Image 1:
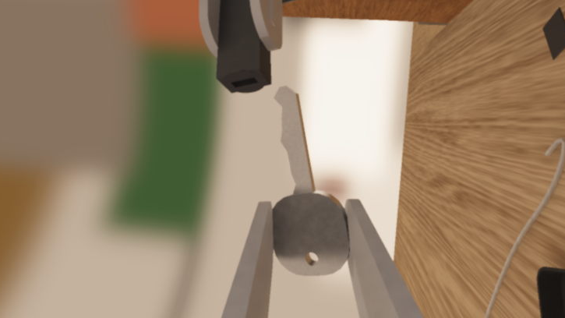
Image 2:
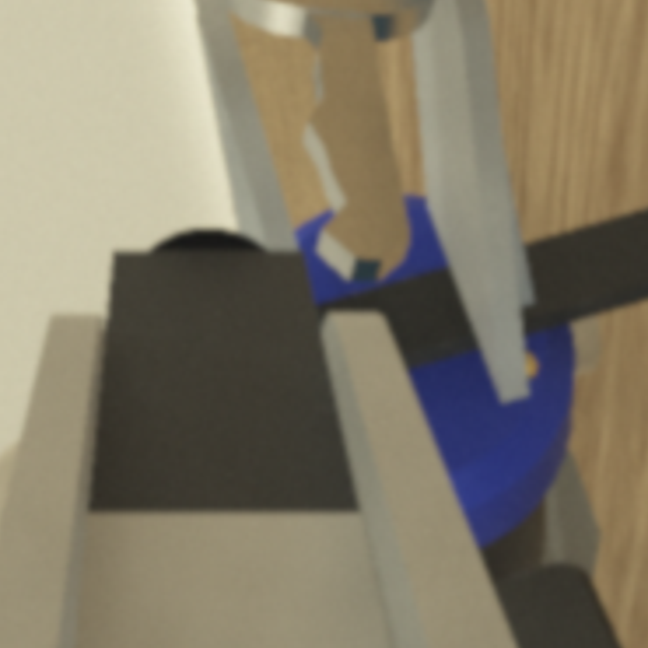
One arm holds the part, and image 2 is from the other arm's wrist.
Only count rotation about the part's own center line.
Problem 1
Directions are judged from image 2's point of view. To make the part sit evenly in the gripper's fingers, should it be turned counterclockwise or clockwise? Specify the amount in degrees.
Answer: Counterclockwise, 21°
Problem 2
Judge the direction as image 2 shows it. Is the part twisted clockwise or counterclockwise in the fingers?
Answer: Clockwise
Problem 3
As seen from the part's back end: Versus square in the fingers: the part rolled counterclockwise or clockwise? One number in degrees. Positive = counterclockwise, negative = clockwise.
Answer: 21
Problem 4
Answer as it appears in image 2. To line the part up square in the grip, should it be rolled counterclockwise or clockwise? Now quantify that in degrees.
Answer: Counterclockwise, 21°
